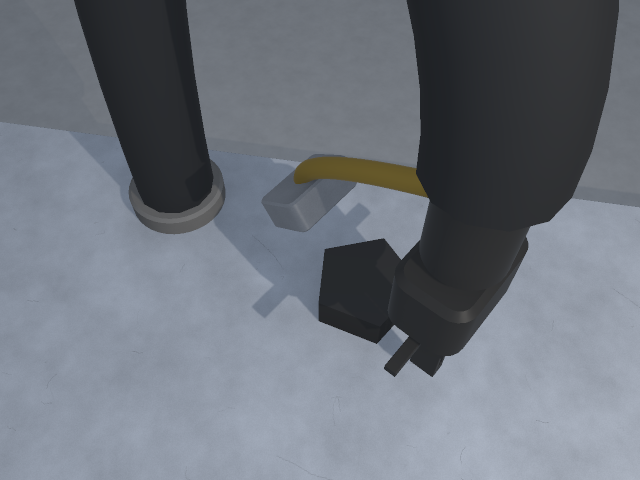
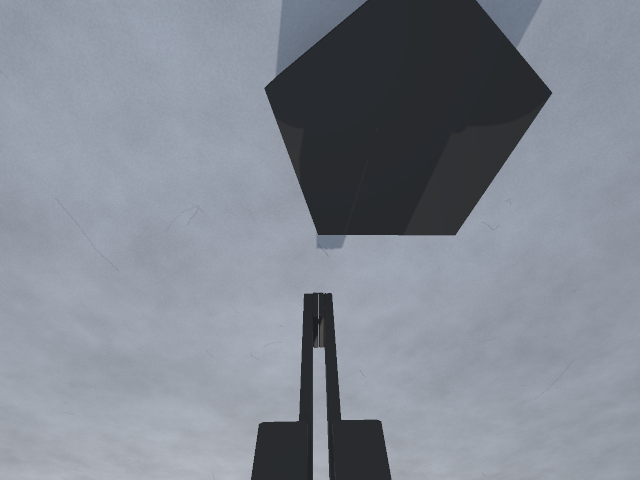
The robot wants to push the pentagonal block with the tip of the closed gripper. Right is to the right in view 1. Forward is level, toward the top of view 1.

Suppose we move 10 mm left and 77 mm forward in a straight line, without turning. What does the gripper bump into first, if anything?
The pentagonal block
